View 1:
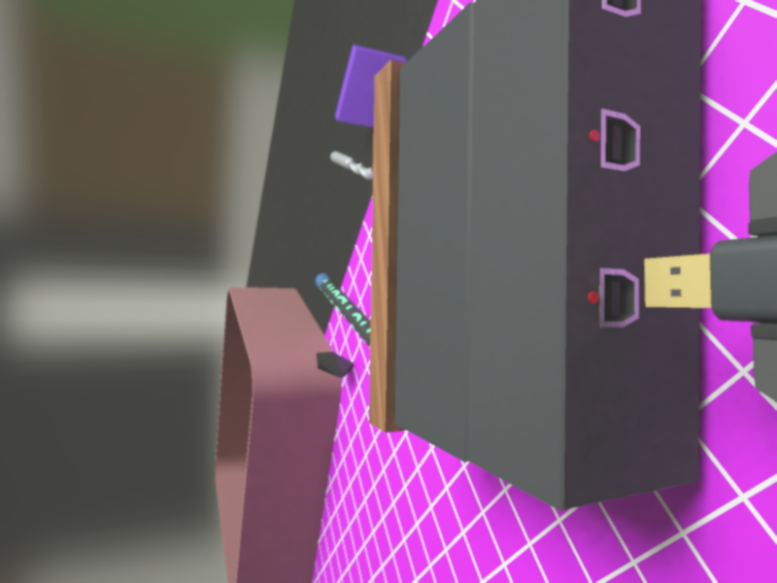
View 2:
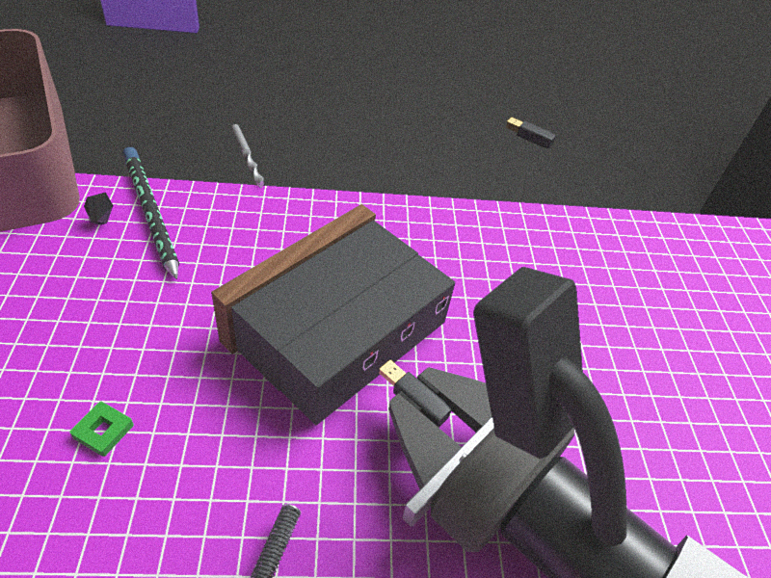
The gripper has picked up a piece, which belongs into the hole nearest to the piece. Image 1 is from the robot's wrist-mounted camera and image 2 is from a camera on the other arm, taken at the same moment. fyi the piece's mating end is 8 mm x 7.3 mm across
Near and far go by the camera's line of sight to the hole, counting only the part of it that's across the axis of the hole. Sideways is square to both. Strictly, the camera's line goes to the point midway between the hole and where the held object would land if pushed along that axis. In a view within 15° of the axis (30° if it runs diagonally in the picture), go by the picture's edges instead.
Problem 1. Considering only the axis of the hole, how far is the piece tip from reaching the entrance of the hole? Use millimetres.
7.9 mm

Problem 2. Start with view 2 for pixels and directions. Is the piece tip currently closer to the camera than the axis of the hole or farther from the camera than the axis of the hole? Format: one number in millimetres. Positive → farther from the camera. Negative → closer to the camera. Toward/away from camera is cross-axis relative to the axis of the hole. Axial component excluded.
1.5

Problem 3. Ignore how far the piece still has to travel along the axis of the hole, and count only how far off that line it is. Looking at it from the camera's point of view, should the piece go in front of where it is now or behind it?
front

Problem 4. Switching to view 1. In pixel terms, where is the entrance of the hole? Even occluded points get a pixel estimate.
x=619, y=298

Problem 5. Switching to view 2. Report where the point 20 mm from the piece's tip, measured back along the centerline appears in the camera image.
x=412, y=391

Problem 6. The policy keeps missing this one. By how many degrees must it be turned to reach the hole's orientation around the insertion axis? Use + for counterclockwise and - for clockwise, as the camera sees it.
-3°

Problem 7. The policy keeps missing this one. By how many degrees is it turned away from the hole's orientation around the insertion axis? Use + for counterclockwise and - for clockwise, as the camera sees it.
3°

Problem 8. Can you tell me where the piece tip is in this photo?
x=384, y=367

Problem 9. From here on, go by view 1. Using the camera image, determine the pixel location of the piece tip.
x=658, y=282

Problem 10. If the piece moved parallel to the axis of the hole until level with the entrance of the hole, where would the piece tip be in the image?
x=620, y=283

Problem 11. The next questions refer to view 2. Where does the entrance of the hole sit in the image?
x=370, y=361

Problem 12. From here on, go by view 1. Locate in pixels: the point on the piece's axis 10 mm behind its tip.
x=717, y=280

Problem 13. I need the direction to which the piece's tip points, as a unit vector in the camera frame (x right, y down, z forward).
[-0.41, 0.01, 0.91]

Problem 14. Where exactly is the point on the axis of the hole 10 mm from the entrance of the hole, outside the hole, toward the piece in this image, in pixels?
x=669, y=298

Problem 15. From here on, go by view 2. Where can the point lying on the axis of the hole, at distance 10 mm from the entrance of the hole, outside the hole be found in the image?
x=383, y=373

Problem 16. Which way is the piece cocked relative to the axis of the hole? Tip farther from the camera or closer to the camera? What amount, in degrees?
0°

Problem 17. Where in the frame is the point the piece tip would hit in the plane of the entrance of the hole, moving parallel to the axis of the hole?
x=373, y=358
